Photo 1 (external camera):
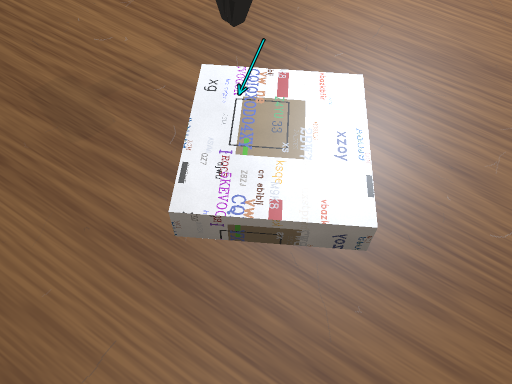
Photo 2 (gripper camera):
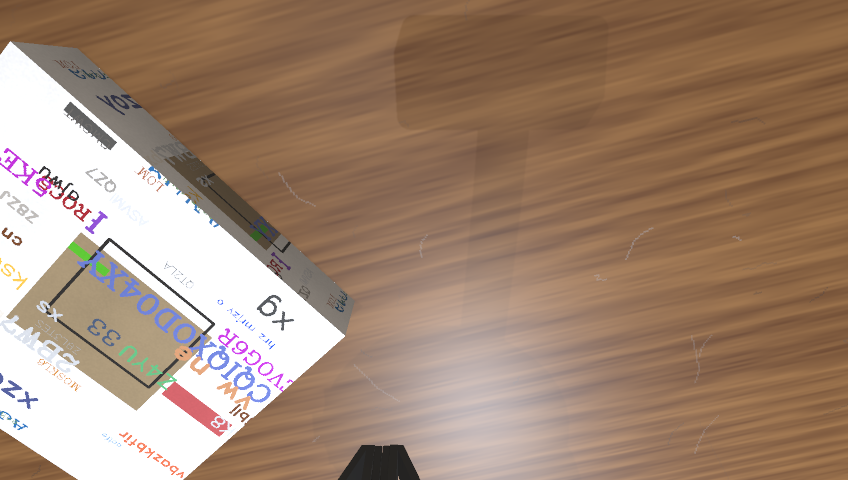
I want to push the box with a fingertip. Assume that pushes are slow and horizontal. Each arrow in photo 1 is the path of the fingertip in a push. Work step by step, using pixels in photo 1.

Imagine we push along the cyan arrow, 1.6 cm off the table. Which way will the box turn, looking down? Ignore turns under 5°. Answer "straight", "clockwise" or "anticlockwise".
Center of mass: (276, 148)
Path: (263, 39) to (239, 93)
Looking along the push, its line passes 3.5 cm right of the center of mass.
Pushing on the right turns it counterclockwise.
Answer: anticlockwise
